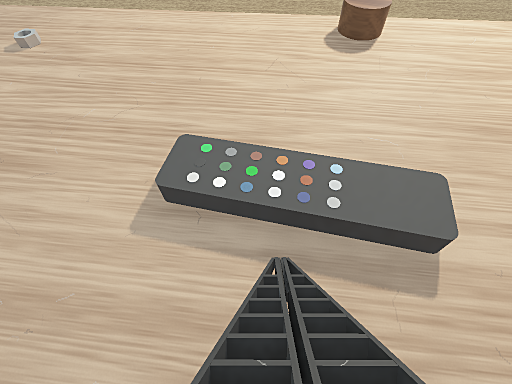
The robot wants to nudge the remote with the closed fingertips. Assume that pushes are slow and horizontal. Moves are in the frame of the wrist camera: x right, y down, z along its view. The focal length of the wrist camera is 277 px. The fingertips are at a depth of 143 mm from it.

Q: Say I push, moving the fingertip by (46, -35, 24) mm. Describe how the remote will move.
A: It slides, and turns counterclockwise by about 20° (seen from above).

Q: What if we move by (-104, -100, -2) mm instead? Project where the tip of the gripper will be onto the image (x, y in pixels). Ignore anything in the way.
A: (75, 65)

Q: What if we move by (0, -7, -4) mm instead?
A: (280, 249)

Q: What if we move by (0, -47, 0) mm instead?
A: (280, 170)
